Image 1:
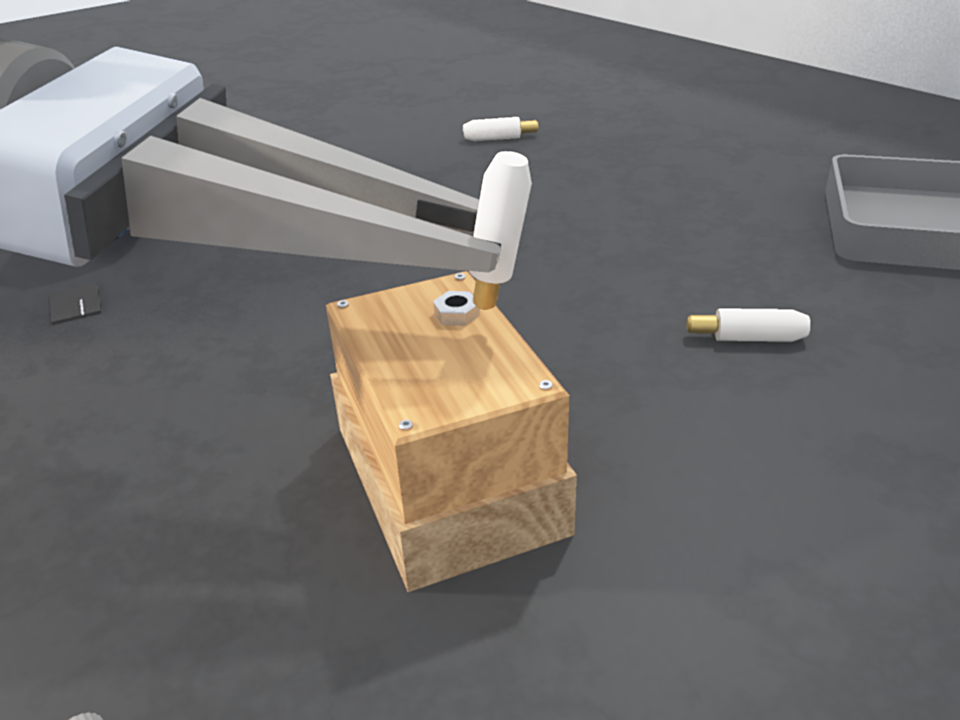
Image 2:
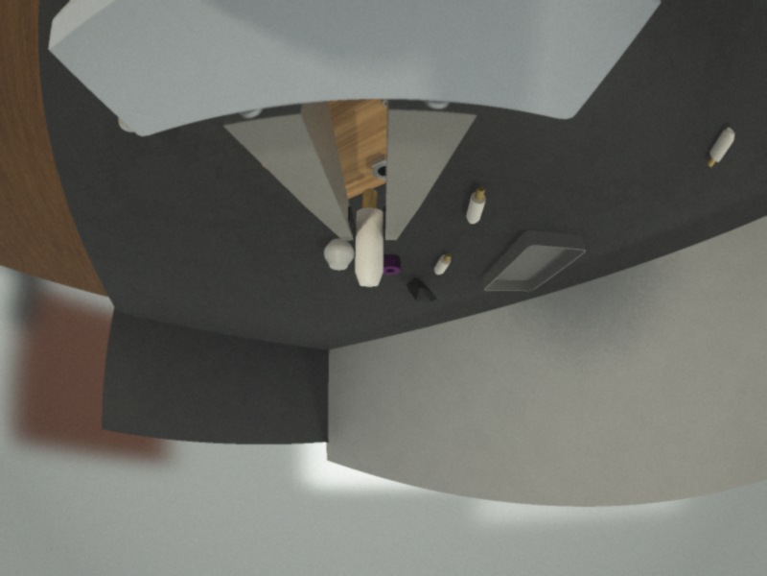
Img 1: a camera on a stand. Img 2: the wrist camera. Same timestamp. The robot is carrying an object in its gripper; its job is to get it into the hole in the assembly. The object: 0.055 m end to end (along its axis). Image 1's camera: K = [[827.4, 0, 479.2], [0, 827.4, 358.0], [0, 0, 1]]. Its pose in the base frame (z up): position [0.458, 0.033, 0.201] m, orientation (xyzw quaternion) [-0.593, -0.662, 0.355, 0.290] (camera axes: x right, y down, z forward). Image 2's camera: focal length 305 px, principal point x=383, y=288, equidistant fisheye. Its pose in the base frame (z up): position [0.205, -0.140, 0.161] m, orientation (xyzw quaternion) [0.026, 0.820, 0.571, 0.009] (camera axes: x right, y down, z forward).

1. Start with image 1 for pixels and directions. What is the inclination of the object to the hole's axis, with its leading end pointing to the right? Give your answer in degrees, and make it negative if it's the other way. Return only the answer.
-11

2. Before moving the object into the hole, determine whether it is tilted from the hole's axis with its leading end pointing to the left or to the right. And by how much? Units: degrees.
11 degrees left

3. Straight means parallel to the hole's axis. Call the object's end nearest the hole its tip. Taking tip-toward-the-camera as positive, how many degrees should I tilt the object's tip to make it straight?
3 degrees

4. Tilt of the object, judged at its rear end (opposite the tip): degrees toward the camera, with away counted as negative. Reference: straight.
3°

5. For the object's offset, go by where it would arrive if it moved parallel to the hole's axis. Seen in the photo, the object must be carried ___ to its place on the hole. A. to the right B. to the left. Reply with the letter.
B

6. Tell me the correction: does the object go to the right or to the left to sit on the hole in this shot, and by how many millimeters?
To the left, 10 millimeters

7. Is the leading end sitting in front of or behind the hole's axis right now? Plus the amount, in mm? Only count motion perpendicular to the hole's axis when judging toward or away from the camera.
11 mm in front

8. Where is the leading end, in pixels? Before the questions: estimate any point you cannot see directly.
x=483, y=305

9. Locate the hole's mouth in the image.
x=456, y=301

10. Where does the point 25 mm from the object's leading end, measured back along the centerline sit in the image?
x=495, y=242

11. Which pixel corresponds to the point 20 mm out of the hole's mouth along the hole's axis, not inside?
x=453, y=251

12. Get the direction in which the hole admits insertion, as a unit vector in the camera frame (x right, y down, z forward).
[0.04, 0.81, 0.58]

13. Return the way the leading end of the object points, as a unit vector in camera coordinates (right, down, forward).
[-0.15, 0.77, 0.61]

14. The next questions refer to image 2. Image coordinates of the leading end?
x=370, y=191

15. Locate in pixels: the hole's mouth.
x=385, y=171

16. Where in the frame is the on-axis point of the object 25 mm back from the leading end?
x=369, y=231

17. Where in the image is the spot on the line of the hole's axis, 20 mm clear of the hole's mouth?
x=385, y=199

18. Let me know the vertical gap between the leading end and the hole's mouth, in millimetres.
5

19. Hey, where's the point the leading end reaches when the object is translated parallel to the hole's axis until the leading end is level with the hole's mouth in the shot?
x=370, y=184

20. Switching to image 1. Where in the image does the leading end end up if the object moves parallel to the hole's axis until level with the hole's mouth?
x=484, y=316

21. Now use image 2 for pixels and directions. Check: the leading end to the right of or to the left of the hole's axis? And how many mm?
9 mm left

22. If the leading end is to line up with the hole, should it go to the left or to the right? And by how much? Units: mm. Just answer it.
9 mm right
